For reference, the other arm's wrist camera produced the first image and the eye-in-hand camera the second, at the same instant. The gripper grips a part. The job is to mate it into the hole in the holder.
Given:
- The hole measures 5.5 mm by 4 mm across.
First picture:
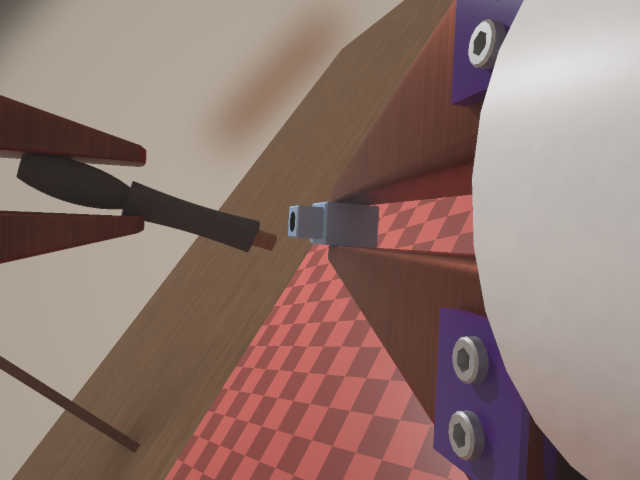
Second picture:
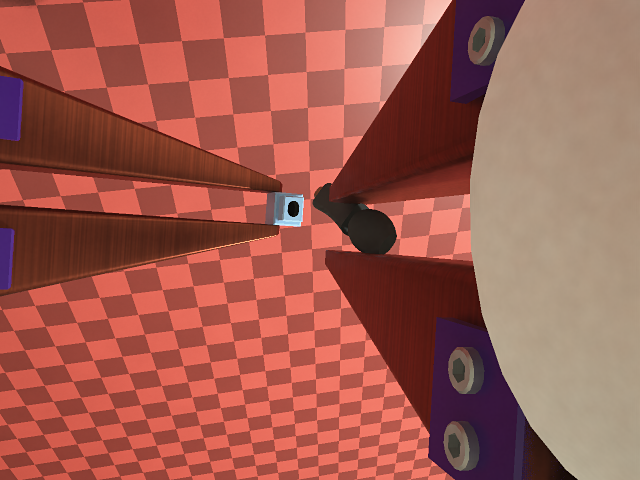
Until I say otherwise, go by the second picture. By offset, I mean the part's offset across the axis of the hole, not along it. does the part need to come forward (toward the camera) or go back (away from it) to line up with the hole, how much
forward, 9.3 mm

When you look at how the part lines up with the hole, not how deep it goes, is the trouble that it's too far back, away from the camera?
Yes

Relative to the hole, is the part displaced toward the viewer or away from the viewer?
Away from the viewer

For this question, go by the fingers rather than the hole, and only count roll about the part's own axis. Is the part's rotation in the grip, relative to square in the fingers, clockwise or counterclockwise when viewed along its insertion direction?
Clockwise

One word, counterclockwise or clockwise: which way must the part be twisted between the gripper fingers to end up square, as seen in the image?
counterclockwise

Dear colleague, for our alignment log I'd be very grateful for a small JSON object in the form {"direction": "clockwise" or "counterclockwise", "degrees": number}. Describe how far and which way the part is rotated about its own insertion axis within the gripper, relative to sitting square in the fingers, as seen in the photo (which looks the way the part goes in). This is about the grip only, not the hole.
{"direction": "clockwise", "degrees": 30}

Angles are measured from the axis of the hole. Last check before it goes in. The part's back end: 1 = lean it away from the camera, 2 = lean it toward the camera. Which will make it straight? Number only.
1

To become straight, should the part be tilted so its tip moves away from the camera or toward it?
It should be tilted so its tip moves toward the camera.

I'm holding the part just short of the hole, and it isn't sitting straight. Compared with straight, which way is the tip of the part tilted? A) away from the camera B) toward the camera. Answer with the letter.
A

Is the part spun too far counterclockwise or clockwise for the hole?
Clockwise

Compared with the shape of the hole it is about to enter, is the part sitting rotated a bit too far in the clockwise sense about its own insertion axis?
Yes

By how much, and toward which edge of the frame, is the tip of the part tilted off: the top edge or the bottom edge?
13° toward the top edge

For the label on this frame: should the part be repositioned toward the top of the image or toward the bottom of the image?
Bottom
